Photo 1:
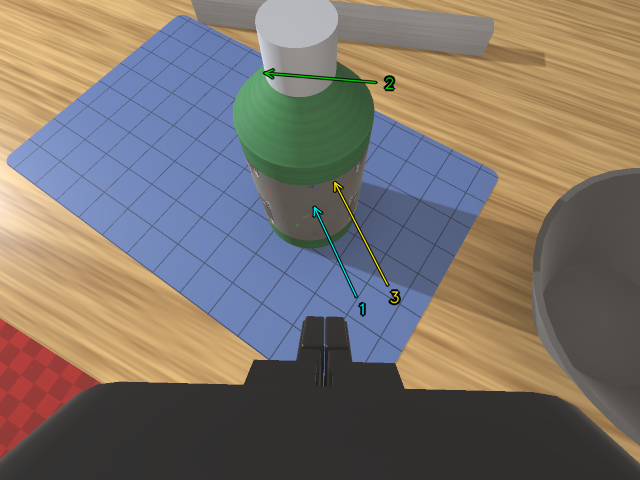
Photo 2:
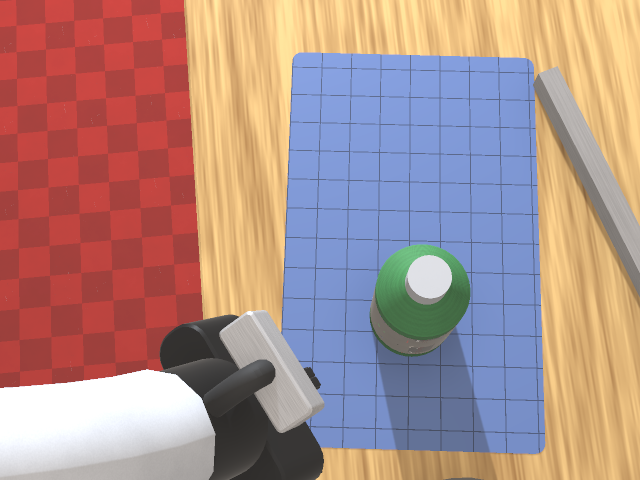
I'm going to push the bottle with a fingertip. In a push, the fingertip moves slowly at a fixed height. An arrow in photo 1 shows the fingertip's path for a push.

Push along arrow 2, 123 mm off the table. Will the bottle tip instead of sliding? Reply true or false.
true
